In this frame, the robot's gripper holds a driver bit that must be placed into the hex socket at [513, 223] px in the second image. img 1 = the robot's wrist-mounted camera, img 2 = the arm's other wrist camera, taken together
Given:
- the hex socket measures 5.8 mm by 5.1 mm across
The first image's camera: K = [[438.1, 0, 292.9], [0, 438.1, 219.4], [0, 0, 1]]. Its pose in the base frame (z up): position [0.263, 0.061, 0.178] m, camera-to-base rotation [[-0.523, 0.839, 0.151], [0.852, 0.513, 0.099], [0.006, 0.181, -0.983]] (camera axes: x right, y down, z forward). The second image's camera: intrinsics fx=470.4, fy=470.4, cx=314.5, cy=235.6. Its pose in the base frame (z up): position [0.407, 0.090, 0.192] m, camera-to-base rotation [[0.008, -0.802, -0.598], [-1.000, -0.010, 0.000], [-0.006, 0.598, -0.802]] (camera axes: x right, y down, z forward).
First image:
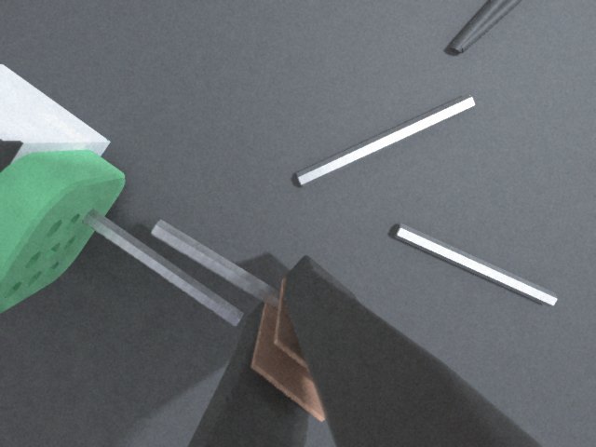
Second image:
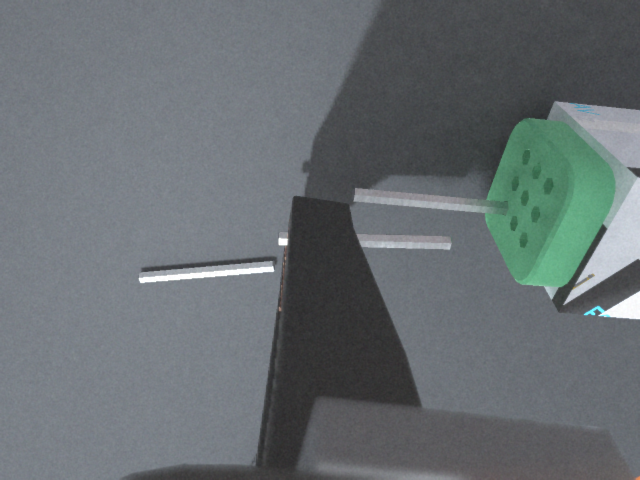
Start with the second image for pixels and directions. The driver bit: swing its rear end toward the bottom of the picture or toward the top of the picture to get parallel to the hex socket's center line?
Up
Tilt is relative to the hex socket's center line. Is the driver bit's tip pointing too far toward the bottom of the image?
No
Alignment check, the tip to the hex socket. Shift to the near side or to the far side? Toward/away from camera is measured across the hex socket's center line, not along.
Near side
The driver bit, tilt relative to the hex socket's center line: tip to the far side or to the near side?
Near side
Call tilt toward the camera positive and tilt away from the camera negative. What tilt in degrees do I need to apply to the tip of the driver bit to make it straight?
-2°
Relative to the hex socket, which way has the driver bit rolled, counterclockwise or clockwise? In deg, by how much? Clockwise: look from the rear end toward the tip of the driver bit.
2 degrees counterclockwise
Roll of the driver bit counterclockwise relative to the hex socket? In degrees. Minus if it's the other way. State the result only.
+2
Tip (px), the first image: (155,226)
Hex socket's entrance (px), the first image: (72,221)
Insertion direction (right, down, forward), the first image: [-0.80, -0.59, -0.11]
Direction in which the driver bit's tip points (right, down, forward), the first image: [-0.84, -0.53, -0.10]
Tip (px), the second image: (450,242)
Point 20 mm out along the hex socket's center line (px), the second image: (457,218)
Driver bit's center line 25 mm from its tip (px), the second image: (380,240)
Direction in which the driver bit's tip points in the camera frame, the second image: [1.00, 0.03, 0.01]
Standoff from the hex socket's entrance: 18.7 mm
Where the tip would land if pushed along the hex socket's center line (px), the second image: (500,246)
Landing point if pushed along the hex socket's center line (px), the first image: (98,186)
